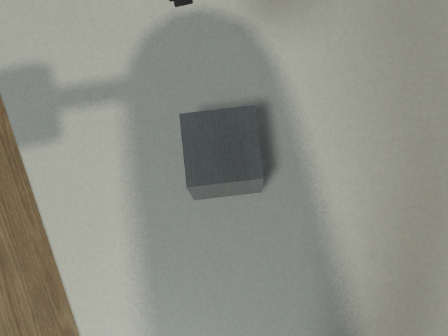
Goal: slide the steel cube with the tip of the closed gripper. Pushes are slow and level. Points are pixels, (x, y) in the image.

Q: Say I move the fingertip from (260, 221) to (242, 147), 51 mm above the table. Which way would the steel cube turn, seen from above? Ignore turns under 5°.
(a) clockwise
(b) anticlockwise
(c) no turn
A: b

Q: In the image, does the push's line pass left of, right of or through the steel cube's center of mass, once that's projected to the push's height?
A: Right of it

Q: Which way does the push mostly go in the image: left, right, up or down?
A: up
